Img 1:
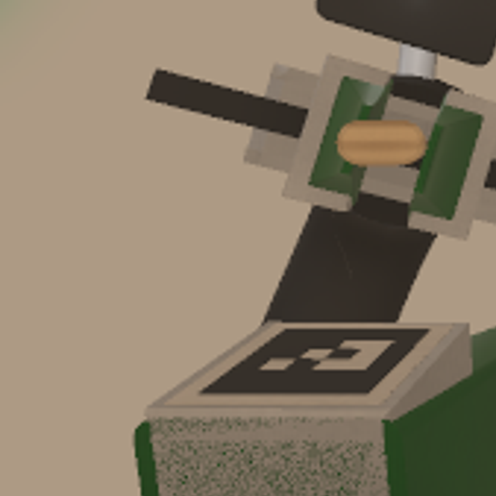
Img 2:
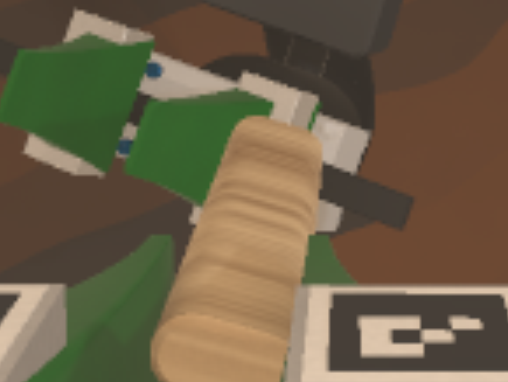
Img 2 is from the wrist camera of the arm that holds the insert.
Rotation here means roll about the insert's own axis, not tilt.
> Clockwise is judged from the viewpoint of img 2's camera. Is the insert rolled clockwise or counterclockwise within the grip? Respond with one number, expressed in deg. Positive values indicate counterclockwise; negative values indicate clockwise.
-16.6

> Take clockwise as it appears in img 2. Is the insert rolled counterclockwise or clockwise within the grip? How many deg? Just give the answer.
clockwise, 16.6°

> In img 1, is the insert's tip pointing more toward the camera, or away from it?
toward

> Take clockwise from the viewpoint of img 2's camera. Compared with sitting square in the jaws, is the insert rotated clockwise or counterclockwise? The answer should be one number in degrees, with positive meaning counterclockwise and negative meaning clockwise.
-16.6
